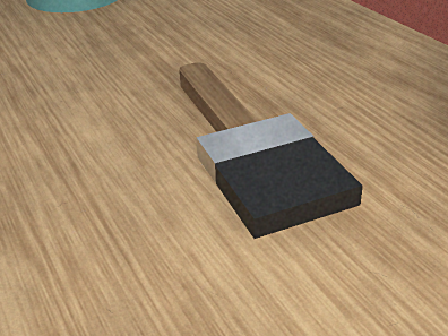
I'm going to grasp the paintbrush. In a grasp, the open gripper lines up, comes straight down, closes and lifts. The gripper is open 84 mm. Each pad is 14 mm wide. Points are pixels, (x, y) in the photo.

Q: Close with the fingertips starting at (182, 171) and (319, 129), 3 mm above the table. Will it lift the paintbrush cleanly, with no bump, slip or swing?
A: Yes
